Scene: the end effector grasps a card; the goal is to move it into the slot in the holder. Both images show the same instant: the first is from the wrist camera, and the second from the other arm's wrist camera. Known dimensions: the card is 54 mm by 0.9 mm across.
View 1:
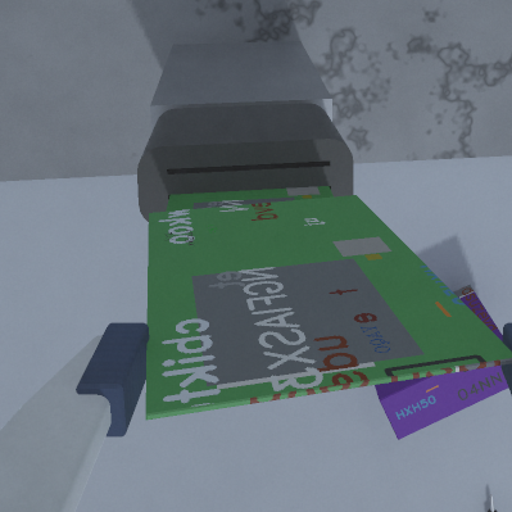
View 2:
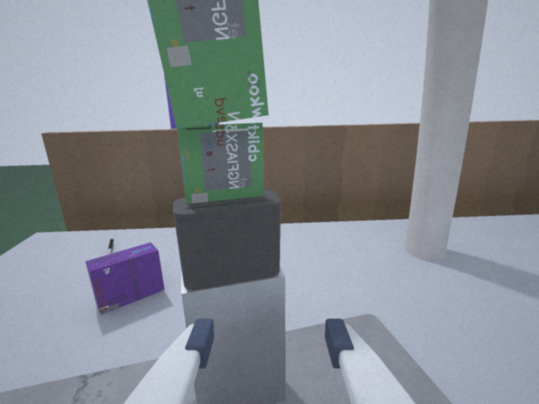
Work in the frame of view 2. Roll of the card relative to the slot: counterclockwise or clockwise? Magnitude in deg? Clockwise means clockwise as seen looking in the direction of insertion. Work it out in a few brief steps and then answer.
Across its leading end, its midline runs from [179, 128] to [266, 115]
Matched to the slot, that would run from [179, 128] to [266, 115]
So it's rolled about 0°
Final answer: 0 degrees
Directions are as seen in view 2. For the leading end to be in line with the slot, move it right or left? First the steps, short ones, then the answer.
Leading end at [224, 121], slot at [227, 204]
Gap along the axis ≈ 55.6 mm
Pushed straight in, it lands at [229, 208]
Its miss has a component of 1.3 px right
Scale that way ≈ 1.52 px/mm
Offset = 1.3 / 1.52 = 0.9 mm
Final answer: Left
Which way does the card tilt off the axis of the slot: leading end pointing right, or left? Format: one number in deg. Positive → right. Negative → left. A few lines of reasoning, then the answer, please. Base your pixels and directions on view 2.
Leading end at [224, 121]
50 mm back along its center line: [208, 23]
If it were straight, that would be at [218, 23]
The difference has a component of 9.7 px left
At about 1.98 px/mm, that's 9.7 / 1.98 = 4.9 mm
Its tail end leans asin(4.9 / 50) = 6° that way, so its leading end points right
Final answer: 6
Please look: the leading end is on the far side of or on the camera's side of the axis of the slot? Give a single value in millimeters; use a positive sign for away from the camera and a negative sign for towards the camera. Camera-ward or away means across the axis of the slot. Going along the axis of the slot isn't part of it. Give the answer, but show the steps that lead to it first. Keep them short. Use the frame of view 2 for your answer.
View 2: leading end at [224, 121], slot at [227, 204]
View 1: leading end at [256, 205], slot at [250, 167]
Let g be the gap along the axis, d the offset away from view 2's camera, and s the offset to the right in view 2
s ≈ 0.9 mm
In view 2 it looks 48.1 mm out along the axis: 0.91 g + 0.41 d = 48.1
In view 1 it looks 9.7 mm out along the axis: 0.29 g + 0.94 d - 0.19 s = 9.7
Solving: g = 55.9 mm, d = -6.7 mm
Final answer: -6.7
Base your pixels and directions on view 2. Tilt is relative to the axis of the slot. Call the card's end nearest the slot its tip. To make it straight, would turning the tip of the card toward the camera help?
Yes
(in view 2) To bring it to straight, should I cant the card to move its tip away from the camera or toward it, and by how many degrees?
Tip toward the camera, 3°
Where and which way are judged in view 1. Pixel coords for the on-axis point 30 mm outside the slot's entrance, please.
[253, 197]
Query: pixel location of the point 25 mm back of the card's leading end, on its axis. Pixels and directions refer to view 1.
[272, 238]
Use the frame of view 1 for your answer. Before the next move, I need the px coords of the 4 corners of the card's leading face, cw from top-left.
[154, 212], [351, 195], [351, 198], [154, 215]
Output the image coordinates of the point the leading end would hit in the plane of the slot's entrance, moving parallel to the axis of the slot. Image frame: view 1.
[249, 147]
